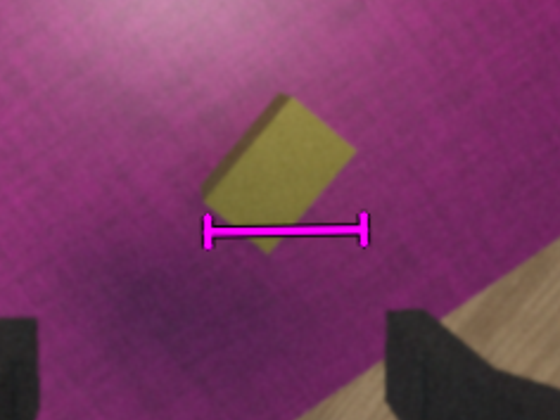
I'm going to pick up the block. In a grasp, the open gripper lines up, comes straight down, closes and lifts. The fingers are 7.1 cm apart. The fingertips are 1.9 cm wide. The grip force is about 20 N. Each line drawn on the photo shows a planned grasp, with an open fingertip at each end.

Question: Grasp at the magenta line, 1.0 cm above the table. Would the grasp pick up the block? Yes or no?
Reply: No
